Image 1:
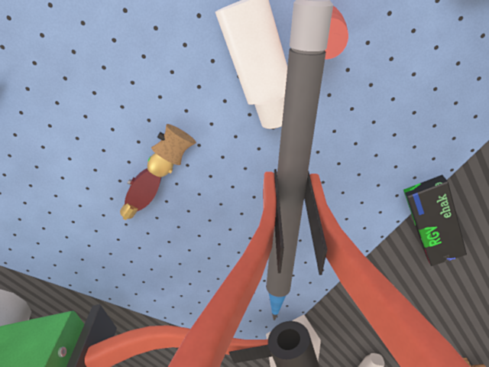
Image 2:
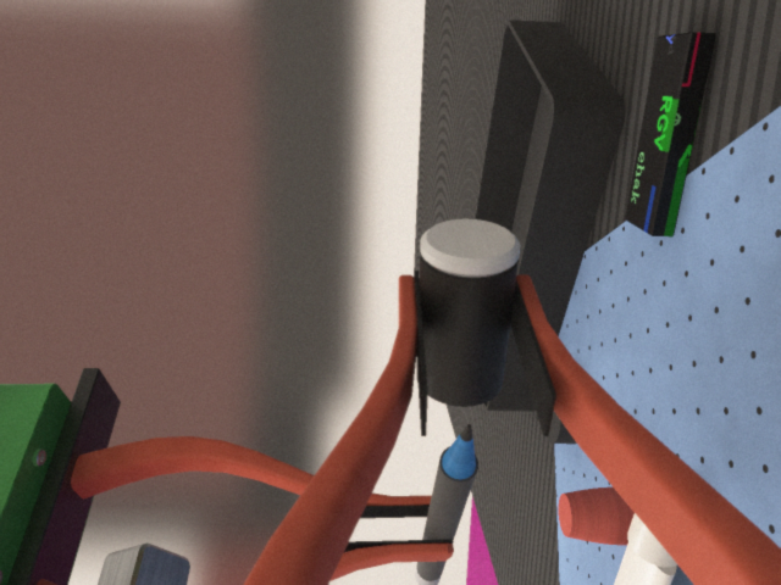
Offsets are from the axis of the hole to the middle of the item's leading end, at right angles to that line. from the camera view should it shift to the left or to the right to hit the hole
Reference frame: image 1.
to the right
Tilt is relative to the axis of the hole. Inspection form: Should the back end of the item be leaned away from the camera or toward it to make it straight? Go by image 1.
The back end should be leaned 6° away from the camera.
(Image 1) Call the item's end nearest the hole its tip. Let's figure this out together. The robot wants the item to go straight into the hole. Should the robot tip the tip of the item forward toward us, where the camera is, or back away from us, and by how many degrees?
Forward toward us, 6 degrees.
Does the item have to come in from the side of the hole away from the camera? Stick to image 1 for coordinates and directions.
Yes
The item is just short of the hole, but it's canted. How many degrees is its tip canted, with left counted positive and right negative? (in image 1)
+17°
